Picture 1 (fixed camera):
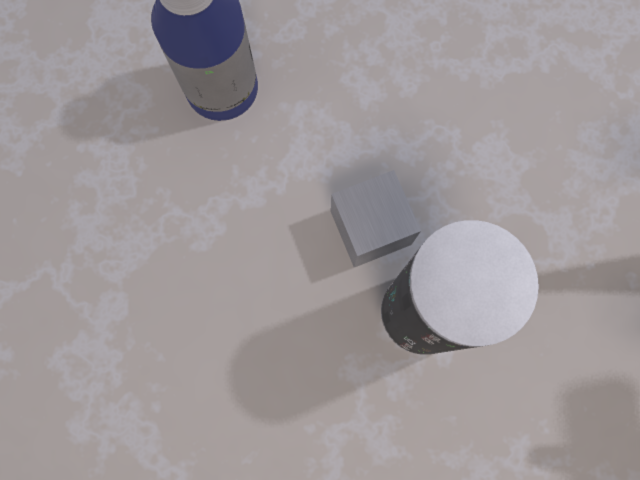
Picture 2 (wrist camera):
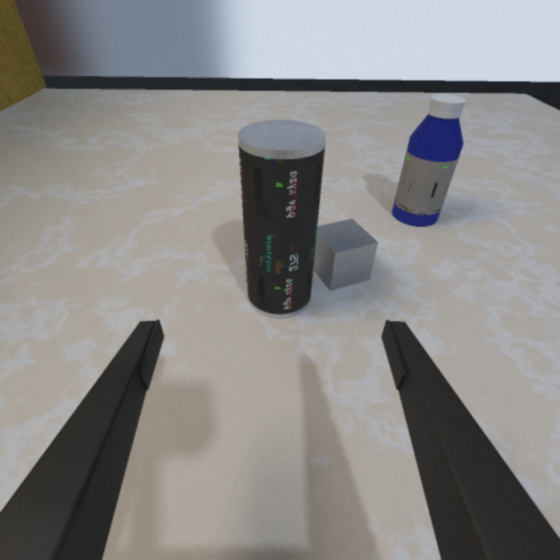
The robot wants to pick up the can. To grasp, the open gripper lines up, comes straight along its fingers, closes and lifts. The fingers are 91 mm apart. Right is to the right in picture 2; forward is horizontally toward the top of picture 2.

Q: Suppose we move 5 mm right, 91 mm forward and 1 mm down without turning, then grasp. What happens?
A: The fingers miss it, and close on air.

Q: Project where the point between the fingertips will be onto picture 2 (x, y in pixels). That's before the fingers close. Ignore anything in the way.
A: (283, 216)
